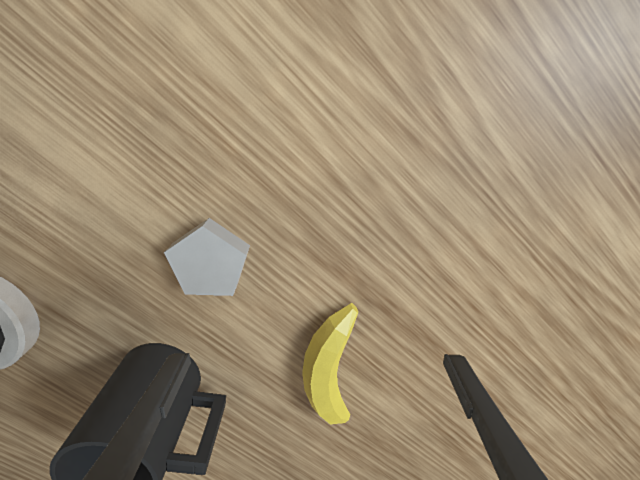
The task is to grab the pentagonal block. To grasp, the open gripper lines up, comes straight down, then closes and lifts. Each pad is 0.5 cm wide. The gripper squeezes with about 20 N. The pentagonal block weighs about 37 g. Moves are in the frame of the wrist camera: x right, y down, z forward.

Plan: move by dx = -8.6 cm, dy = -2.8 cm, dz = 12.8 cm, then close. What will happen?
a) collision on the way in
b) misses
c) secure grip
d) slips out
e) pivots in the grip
c
